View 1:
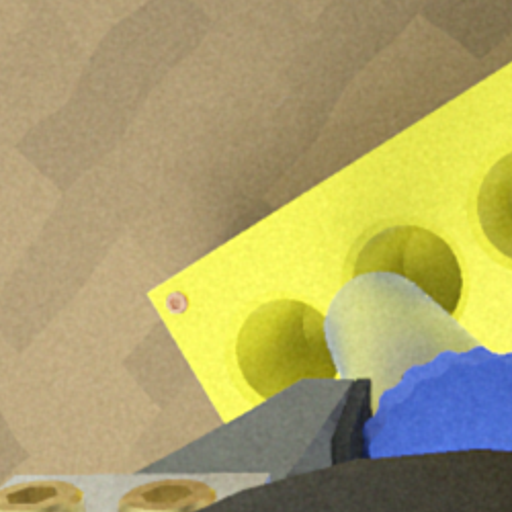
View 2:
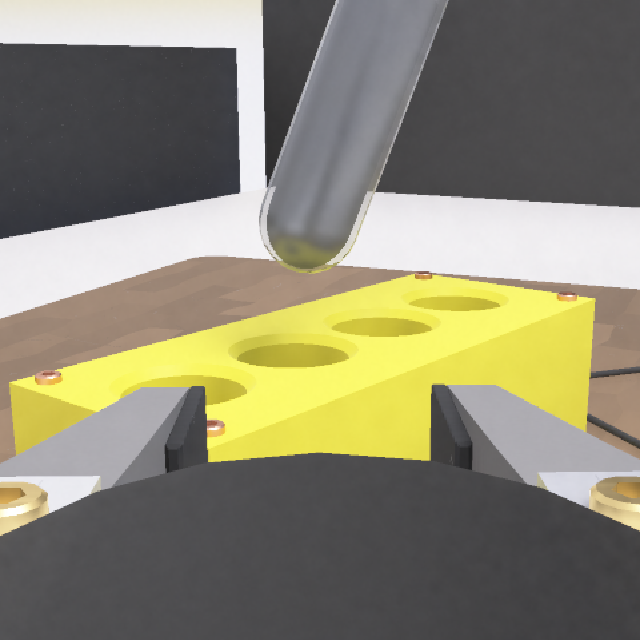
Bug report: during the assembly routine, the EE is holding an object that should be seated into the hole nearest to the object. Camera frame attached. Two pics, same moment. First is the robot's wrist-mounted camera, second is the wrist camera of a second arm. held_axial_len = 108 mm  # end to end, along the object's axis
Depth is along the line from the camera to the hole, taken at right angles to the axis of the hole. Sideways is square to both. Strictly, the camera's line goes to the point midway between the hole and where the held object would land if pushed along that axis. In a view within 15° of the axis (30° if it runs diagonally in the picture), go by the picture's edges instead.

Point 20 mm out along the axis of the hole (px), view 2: (291, 260)
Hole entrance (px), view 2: (293, 349)
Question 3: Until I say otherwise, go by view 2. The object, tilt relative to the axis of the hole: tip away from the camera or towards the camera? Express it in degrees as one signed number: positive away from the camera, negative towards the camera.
-5
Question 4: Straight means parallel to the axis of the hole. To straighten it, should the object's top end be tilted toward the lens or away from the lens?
Toward the lens, 5 degrees.
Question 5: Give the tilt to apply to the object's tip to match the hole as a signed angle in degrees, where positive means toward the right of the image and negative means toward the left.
+21°
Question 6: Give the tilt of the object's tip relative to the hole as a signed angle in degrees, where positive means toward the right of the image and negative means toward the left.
-21°
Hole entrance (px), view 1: (404, 282)
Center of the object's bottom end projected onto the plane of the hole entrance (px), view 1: (397, 306)
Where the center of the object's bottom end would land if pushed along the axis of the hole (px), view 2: (292, 356)
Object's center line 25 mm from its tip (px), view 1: (389, 339)
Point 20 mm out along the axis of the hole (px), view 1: (380, 292)
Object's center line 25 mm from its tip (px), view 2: (334, 155)
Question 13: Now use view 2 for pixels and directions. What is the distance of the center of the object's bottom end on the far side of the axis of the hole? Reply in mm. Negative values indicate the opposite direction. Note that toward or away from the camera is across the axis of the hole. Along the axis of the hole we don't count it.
-5.5
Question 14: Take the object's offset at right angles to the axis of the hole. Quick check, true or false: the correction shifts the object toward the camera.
False
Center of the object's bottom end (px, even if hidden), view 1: (373, 317)
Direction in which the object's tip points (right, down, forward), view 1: [-0.21, -0.19, 0.96]
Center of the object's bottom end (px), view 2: (291, 268)
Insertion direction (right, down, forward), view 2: [0.01, 0.96, 0.28]
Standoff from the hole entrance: 19.2 mm
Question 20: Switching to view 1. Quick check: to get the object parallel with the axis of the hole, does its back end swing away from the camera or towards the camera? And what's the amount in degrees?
19° away
